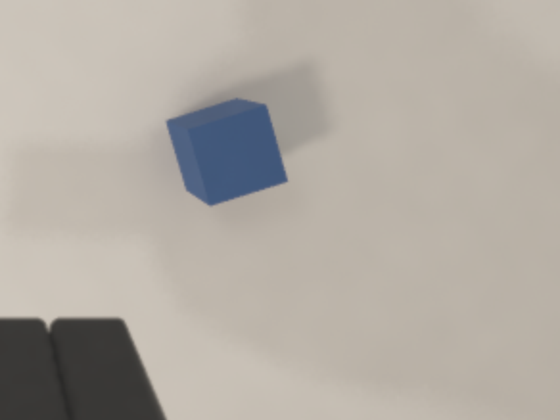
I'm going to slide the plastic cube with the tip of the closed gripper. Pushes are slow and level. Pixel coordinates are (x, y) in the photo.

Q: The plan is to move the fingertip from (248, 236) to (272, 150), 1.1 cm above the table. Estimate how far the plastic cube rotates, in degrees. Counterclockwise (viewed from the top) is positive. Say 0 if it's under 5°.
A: 39
